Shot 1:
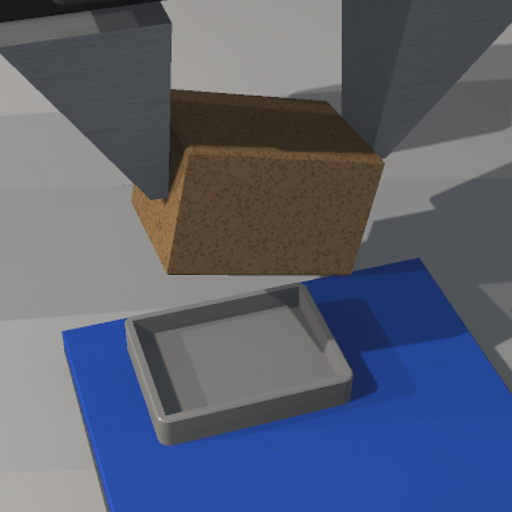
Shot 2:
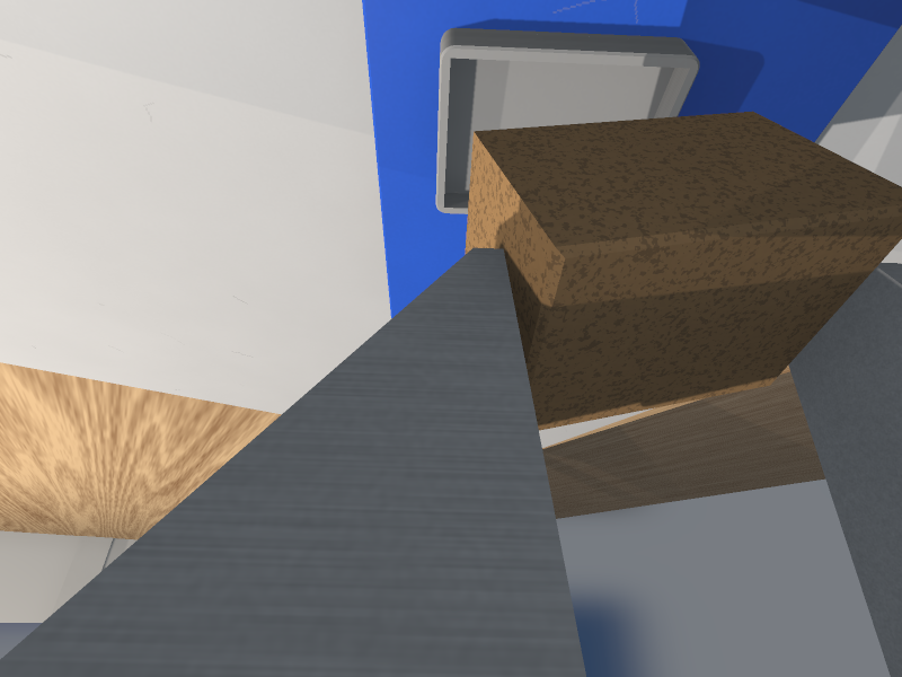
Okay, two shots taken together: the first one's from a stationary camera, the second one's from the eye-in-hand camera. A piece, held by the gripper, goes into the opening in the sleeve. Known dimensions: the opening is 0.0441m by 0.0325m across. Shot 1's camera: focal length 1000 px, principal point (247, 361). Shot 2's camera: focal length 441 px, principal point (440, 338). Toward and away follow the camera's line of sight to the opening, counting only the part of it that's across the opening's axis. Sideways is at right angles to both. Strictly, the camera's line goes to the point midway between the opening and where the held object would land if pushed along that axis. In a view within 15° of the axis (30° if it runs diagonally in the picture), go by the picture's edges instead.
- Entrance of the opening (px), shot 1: (236, 346)
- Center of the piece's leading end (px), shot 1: (238, 240)
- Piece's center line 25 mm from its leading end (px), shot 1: (262, 137)
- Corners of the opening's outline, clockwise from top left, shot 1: (132, 320), (299, 286), (346, 374), (165, 415)
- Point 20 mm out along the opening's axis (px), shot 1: (237, 285)
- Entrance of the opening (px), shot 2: (550, 147)
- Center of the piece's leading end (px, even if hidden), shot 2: (589, 217)
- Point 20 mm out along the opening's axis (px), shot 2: (564, 205)
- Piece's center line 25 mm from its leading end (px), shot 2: (678, 320)
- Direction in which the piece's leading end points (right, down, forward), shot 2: [-0.22, -0.70, 0.67]
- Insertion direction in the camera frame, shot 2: [0.02, -0.80, 0.60]
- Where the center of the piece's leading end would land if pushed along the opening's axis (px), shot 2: (563, 127)
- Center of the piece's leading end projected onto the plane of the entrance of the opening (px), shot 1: (237, 333)
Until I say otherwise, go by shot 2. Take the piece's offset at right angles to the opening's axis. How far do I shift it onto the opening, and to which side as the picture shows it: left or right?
3.4 mm to the left
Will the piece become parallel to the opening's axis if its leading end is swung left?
No
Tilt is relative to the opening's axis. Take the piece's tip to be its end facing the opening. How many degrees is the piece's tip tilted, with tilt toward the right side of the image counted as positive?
-15.5°
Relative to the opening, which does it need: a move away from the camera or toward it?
away
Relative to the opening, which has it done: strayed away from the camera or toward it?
toward
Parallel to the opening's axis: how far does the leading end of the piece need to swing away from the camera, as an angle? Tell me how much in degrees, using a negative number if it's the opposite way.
-0.2
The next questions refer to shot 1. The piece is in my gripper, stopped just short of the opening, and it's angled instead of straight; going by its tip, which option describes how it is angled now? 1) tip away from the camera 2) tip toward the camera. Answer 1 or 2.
2
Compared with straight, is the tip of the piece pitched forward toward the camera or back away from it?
The tip is pitched forward toward the camera.
